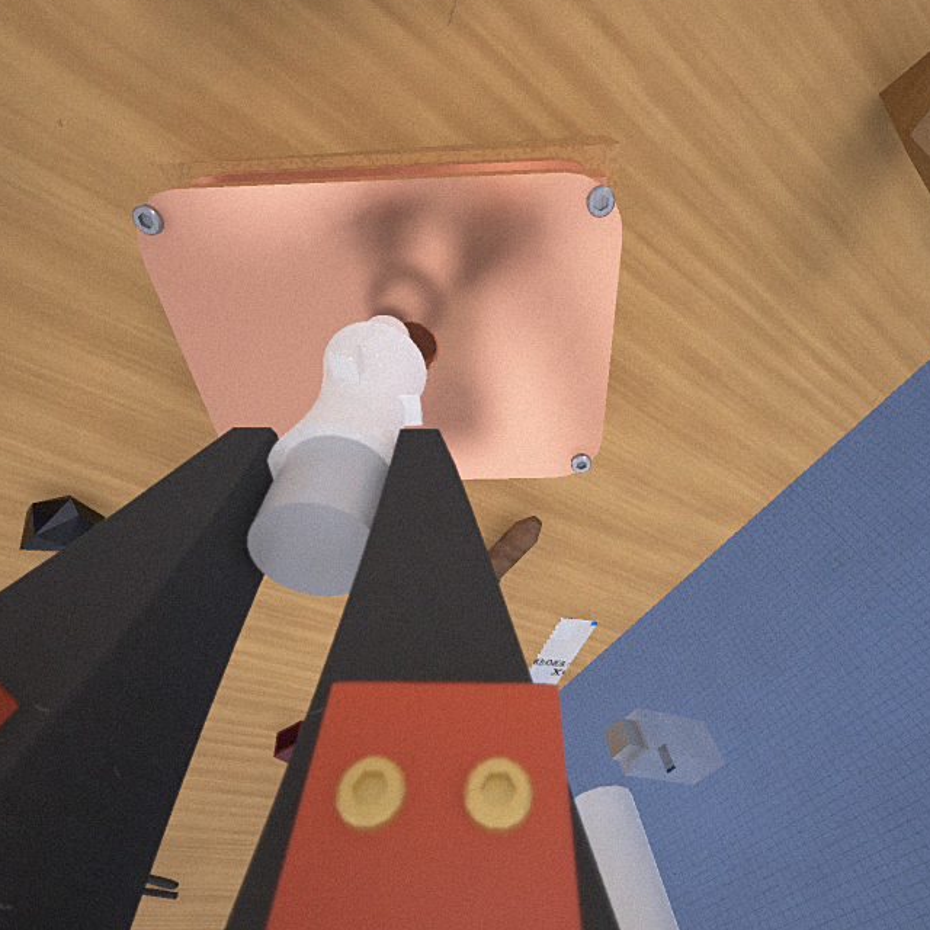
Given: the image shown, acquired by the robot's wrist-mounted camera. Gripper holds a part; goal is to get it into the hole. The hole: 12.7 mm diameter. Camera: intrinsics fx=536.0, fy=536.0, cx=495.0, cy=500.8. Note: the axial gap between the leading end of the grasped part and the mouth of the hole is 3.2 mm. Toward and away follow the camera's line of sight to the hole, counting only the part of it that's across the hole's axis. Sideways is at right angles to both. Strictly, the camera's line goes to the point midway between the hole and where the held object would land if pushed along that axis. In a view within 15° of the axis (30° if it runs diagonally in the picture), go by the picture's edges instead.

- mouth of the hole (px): (411, 348)
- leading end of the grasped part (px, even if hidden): (386, 338)
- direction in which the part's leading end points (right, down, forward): [-0.03, -0.63, 0.78]
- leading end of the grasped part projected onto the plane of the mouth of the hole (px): (388, 333)
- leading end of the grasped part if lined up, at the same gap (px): (409, 353)
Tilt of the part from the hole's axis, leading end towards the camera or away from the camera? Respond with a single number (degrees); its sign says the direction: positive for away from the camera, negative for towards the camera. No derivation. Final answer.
1.4
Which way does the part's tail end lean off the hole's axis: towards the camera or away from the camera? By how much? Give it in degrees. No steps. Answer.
1.4° towards
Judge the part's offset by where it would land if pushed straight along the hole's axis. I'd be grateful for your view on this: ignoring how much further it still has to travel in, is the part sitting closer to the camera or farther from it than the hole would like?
closer
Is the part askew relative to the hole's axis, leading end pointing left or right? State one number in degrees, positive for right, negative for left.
-2.4
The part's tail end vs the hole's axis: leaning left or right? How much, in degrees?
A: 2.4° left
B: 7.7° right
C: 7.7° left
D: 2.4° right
D
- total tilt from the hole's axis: 2.8°
